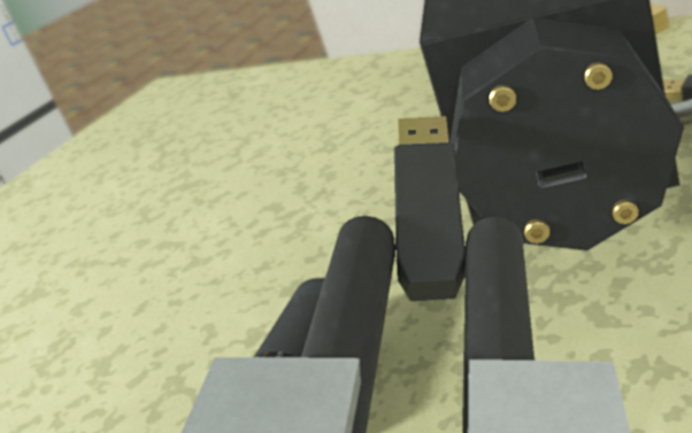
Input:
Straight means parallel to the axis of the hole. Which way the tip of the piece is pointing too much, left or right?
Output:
It points too much to the left.
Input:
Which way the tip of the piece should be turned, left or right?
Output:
It should be turned to the right.
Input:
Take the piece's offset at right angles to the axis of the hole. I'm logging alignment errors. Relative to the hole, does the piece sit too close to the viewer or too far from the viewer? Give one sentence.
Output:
It sits too close to the viewer.
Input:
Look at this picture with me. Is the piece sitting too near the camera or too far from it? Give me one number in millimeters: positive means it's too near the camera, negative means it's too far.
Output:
+20 mm
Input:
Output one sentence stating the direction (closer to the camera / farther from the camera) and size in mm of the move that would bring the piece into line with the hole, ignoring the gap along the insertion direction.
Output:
Move it 20 mm farther from the camera.
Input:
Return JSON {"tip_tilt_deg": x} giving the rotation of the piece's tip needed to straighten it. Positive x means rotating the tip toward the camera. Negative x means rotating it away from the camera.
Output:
{"tip_tilt_deg": -15}
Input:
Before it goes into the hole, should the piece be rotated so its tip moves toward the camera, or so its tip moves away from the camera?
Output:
It should be rotated so its tip moves away from the camera.
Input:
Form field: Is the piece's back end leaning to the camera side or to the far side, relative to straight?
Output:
The back end leans 15° to the far side.
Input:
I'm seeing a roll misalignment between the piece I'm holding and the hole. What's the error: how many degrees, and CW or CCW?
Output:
15° CW
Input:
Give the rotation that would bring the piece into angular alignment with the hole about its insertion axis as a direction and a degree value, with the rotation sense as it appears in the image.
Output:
anticlockwise 15 deg
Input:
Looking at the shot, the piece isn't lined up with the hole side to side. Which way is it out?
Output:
Left
